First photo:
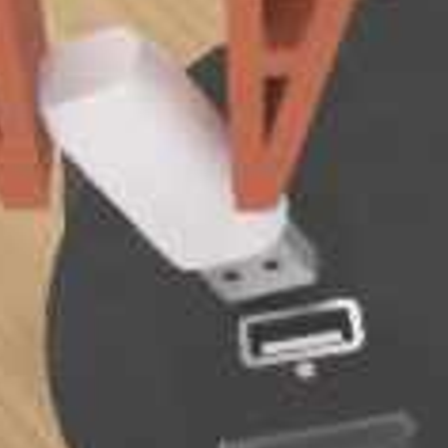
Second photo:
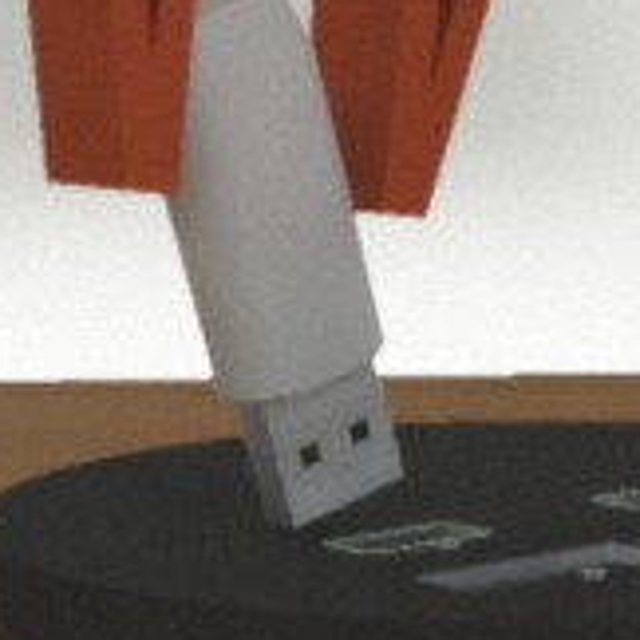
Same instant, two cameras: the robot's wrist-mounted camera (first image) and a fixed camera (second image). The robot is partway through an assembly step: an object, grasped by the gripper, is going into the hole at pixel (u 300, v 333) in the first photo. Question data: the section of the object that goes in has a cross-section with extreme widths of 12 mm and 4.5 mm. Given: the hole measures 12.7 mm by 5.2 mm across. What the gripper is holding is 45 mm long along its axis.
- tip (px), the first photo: x=272, y=277
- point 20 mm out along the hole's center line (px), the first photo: x=276, y=239
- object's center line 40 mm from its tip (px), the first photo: x=108, y=93
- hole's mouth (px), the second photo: x=407, y=538
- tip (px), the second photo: x=336, y=499
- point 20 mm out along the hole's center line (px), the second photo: x=405, y=305
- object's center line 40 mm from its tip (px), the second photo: x=221, y=58
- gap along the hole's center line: 2.8 mm
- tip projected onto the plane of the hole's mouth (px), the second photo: x=336, y=531
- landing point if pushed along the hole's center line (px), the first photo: x=275, y=289

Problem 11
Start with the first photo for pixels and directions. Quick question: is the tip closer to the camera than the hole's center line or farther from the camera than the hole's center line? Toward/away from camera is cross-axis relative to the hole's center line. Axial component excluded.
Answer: farther

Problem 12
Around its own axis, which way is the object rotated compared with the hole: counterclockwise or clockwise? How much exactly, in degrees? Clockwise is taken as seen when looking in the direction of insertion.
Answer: clockwise, 7°

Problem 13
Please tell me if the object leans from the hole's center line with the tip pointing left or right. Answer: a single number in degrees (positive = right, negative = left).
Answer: 17

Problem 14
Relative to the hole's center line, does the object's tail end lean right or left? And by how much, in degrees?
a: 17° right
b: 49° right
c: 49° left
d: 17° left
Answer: d

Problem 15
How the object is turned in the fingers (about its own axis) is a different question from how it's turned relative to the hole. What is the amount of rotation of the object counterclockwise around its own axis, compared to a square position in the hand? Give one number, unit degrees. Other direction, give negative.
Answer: 1

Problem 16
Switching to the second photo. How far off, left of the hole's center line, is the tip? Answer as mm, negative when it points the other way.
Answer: 6.1

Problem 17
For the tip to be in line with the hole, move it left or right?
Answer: right
